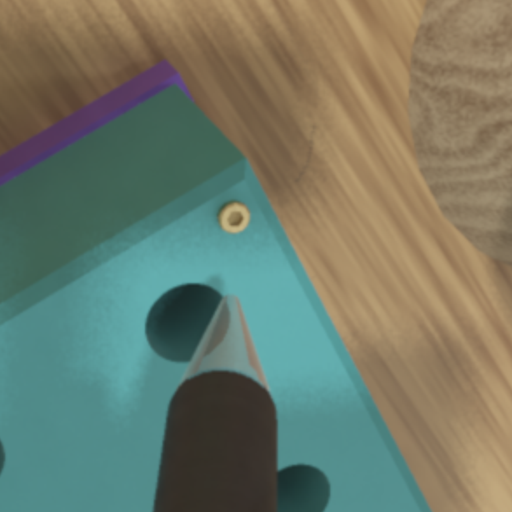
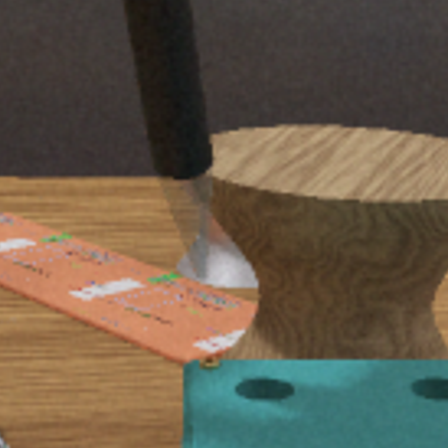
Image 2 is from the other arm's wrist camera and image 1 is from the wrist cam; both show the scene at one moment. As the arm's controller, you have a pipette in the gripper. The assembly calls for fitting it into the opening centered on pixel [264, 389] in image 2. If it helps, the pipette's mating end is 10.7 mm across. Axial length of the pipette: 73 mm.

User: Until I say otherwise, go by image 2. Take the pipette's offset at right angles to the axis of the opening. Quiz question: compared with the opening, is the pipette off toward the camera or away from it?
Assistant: Away from it
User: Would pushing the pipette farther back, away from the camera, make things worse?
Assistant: Yes
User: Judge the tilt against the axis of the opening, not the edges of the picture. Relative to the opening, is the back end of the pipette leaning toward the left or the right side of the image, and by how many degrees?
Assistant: Toward the left side, 6.8 degrees
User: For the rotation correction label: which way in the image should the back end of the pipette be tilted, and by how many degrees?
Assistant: Right, 6.8°
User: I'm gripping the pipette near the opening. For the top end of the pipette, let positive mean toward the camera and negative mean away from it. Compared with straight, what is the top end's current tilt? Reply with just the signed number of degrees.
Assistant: 18.0
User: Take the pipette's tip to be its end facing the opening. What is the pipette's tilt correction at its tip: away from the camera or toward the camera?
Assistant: The tip needs 18.0° toward the camera.
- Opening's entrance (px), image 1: (187, 323)
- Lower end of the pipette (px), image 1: (230, 302)
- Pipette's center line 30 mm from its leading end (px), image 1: (220, 442)
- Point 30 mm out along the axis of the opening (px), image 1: (256, 434)
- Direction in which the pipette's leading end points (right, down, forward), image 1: [0.01, -0.41, 0.91]
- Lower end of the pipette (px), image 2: (201, 276)
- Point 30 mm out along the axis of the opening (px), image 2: (267, 244)
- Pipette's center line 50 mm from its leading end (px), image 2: (162, 34)
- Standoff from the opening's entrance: 21.7 mm
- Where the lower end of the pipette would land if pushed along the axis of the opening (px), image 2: (202, 379)
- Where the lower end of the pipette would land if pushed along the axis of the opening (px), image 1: (182, 233)
